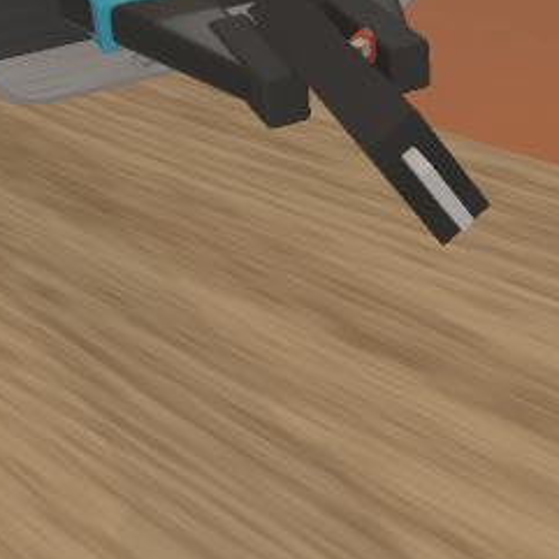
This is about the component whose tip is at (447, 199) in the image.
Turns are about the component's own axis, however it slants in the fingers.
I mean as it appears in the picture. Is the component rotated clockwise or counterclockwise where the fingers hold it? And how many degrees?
30 degrees counterclockwise
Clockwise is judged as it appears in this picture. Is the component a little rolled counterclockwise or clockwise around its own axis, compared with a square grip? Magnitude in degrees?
30 degrees counterclockwise
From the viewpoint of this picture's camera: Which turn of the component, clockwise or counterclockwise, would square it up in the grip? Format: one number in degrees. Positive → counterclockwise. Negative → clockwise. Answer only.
-30
